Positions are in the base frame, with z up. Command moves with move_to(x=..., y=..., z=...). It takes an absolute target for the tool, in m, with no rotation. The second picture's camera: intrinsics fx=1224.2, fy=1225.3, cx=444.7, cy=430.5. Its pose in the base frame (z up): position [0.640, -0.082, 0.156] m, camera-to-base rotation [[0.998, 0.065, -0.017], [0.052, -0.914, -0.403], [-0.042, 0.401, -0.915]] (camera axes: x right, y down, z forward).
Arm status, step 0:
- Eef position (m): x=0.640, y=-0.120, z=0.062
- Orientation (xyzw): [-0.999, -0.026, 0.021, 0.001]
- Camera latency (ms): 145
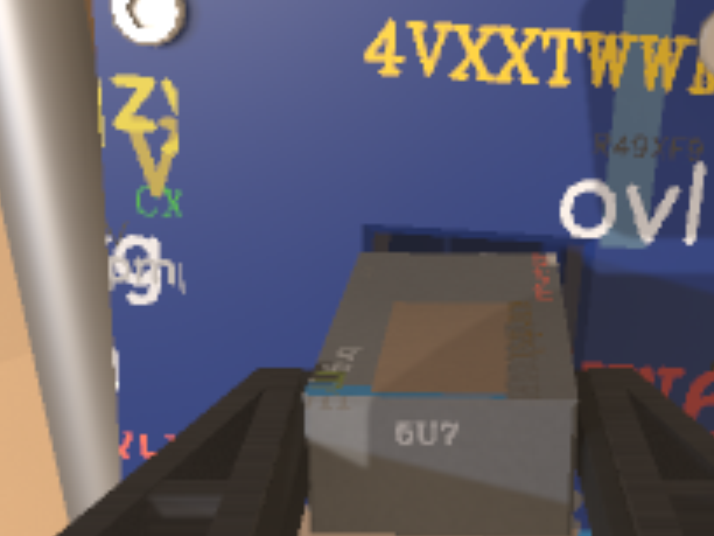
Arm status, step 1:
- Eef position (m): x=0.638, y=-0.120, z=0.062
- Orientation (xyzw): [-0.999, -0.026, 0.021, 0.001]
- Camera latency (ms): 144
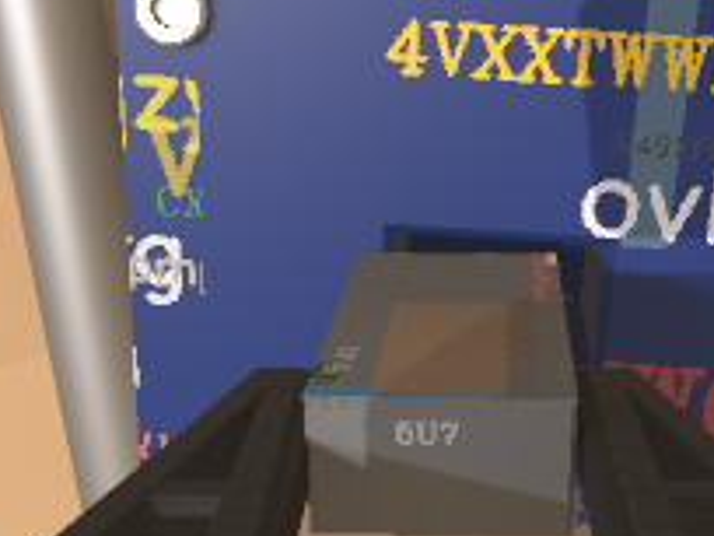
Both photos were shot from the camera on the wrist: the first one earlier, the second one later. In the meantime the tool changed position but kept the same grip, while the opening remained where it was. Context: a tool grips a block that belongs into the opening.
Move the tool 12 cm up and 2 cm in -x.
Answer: move_to(x=0.618, y=-0.120, z=0.182)

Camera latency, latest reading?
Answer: 144 ms

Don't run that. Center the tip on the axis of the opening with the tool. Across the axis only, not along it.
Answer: move_to(x=0.642, y=-0.120, z=0.062)
